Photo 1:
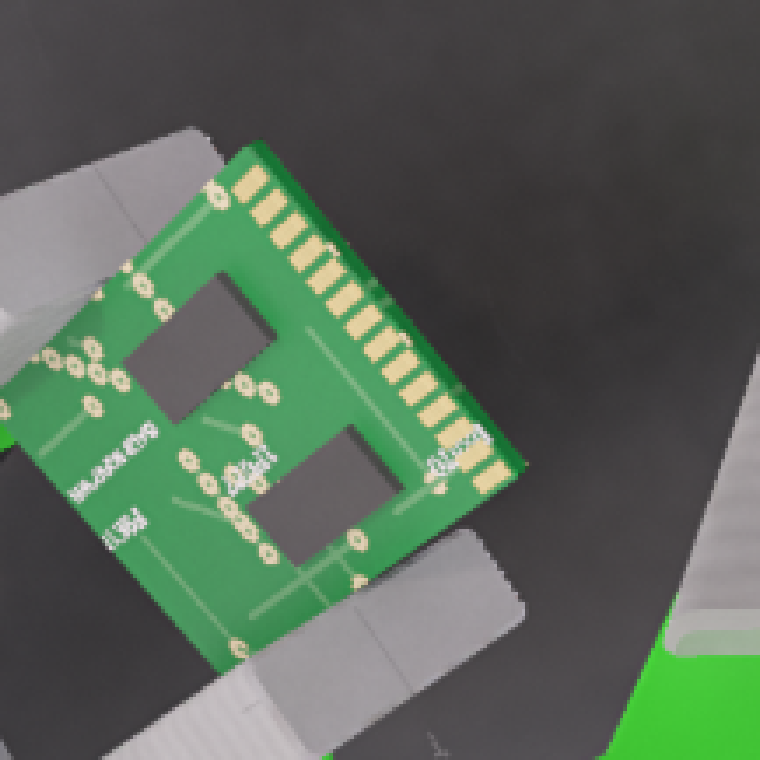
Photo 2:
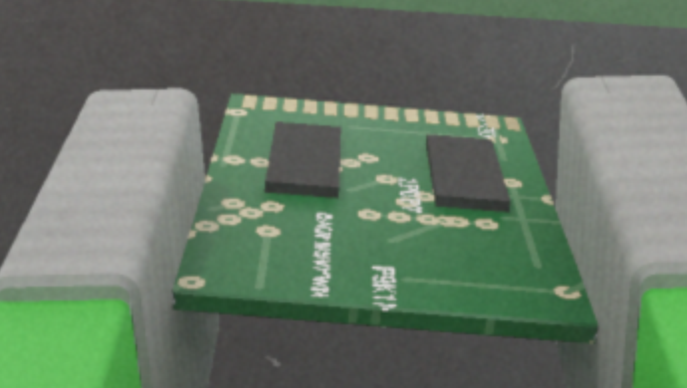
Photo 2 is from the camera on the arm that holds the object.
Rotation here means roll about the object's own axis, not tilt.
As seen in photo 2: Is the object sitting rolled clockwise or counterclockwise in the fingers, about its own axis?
clockwise

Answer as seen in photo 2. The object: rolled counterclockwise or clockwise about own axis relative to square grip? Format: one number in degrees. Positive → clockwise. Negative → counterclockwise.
7

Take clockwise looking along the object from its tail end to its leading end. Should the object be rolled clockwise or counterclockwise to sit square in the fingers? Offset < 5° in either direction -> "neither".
counterclockwise

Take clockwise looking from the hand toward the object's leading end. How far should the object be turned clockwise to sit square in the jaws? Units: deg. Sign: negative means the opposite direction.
-7
